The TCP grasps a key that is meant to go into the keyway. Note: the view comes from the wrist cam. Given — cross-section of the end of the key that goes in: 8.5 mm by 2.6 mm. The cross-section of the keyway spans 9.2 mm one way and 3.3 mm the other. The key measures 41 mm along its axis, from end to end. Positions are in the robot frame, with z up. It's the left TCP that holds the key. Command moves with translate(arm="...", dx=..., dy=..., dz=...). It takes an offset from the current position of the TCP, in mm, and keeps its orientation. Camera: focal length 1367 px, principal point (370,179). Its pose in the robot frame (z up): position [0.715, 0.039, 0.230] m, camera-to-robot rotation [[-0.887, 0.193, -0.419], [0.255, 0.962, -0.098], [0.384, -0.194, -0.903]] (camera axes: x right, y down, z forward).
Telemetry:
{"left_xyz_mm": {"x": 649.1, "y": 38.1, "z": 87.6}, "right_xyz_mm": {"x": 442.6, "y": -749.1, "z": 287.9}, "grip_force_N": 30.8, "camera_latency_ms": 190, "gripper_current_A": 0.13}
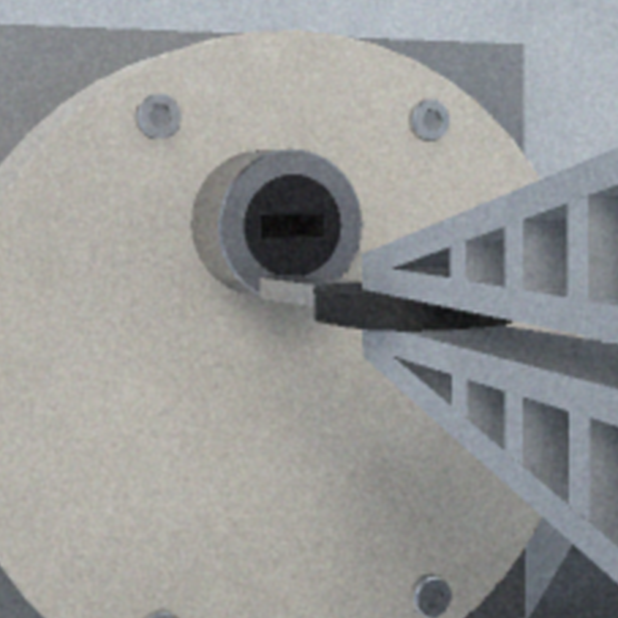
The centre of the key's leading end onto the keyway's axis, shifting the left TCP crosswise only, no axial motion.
translate(arm="left", dx=-6.9, dy=-5.9, dz=1.4)

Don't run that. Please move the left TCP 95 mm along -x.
translate(arm="left", dx=-95.0, dy=0.0, dz=0.0)
